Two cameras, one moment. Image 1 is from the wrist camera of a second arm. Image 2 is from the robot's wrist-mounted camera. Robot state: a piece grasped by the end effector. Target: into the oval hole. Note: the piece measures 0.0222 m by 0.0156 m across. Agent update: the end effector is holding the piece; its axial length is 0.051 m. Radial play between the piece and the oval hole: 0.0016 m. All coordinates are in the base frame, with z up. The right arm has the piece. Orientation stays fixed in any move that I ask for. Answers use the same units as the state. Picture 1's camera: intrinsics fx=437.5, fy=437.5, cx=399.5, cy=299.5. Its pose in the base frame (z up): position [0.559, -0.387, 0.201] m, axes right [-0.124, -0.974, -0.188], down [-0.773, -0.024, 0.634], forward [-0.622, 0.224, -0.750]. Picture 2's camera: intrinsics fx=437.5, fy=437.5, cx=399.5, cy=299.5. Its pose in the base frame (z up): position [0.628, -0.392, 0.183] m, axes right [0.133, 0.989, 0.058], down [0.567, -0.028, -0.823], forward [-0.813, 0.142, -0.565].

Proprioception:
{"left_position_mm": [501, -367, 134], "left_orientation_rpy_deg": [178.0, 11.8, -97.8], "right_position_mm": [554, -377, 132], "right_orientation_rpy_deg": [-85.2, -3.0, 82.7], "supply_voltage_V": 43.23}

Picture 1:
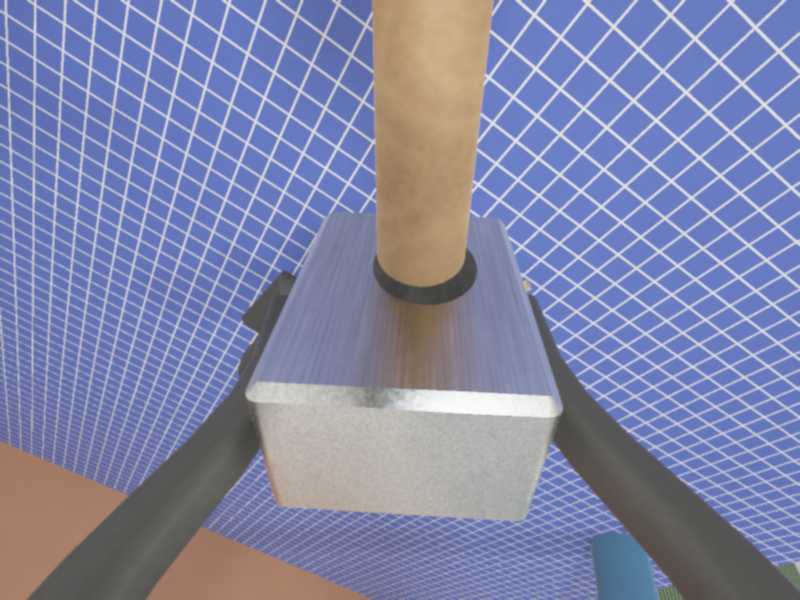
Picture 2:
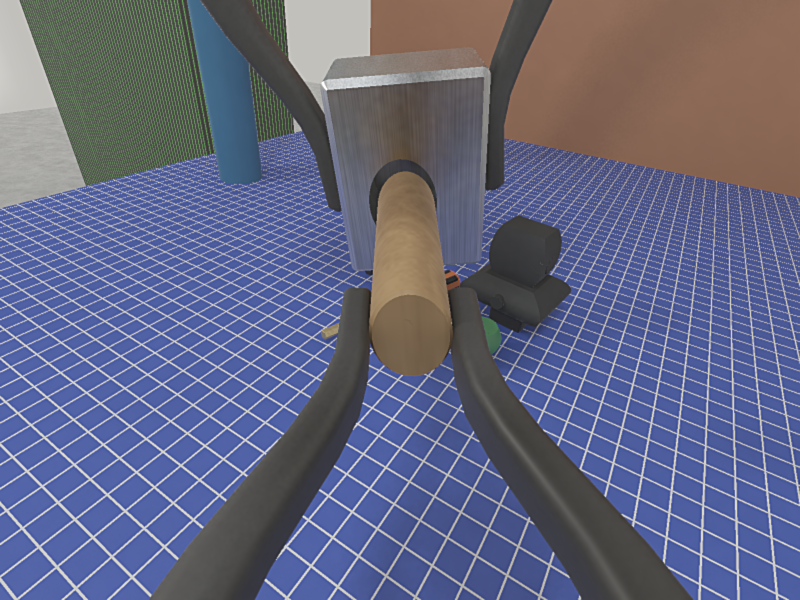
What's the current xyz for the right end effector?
[554, -377, 132]
